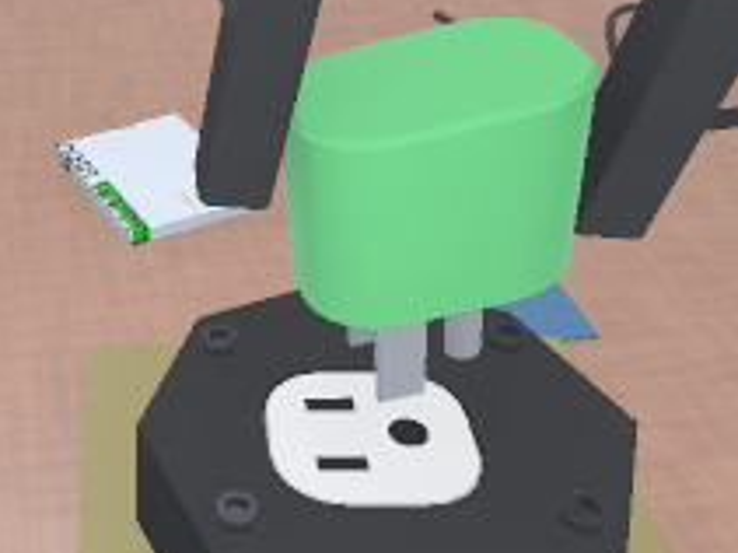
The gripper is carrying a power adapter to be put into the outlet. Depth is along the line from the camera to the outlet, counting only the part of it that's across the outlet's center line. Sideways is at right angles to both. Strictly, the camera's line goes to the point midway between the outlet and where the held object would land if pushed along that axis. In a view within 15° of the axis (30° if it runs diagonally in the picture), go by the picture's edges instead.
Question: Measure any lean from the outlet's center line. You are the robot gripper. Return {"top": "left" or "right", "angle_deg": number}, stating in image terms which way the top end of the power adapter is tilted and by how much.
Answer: {"top": "left", "angle_deg": 9}
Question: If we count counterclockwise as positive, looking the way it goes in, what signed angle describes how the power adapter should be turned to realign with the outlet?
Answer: -8°
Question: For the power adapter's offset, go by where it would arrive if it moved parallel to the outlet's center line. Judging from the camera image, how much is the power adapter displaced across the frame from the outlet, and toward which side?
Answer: 4.5 mm toward the right
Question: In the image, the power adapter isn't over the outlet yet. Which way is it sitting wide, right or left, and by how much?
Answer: Right, 4.5 mm
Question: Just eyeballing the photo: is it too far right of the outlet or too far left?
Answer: It's too far right.
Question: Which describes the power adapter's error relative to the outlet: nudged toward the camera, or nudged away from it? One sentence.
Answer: It's nudged away from the camera.
